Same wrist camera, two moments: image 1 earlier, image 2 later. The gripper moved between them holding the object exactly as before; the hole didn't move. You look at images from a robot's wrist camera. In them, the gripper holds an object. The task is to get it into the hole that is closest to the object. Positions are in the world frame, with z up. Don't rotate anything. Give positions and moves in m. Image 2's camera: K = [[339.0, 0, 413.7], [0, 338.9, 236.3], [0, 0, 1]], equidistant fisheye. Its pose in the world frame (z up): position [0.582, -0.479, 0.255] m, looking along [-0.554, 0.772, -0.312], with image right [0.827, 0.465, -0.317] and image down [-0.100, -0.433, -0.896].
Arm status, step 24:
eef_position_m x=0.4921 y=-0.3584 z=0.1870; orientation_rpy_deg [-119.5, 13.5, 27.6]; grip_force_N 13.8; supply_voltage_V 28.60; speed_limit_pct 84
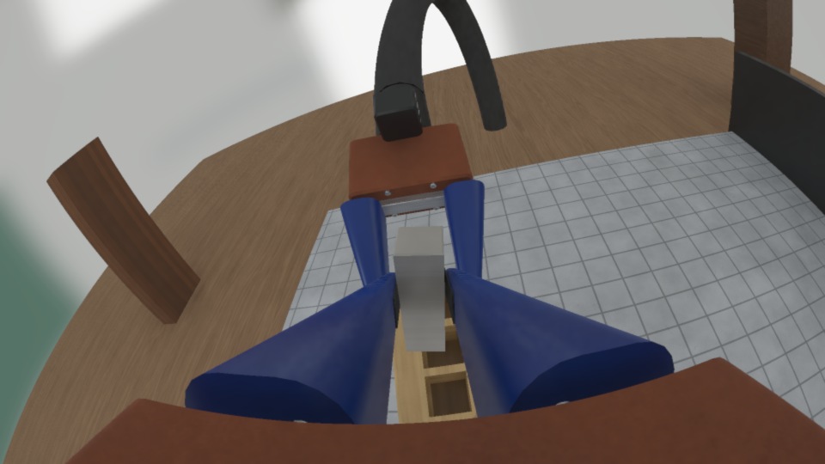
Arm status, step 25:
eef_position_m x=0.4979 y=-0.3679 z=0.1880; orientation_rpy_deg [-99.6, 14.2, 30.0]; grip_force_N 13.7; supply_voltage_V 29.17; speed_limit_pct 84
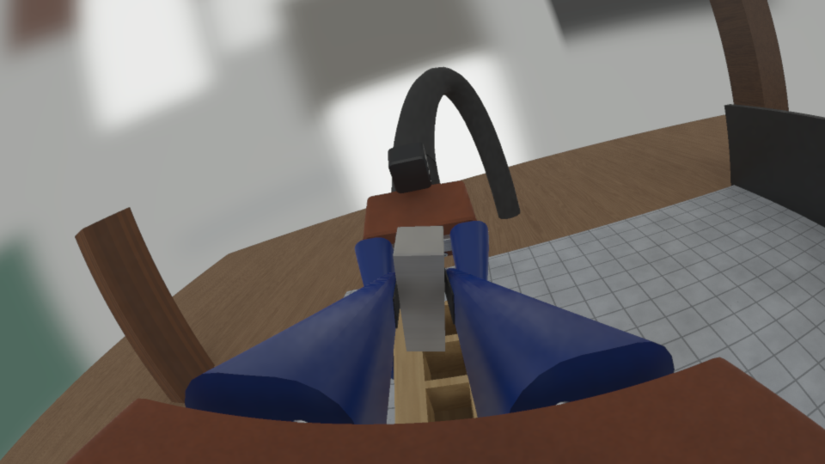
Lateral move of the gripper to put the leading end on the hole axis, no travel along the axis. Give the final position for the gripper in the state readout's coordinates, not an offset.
x=0.5033 y=-0.3648 z=0.1872
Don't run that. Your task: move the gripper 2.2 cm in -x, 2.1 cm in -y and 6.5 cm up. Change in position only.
x=-0.0220 y=-0.0210 z=0.0650
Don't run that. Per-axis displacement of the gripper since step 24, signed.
x=0.0058 y=-0.0095 z=0.0010
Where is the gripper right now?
x=0.4979 y=-0.3679 z=0.1880
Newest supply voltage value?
29.17 V
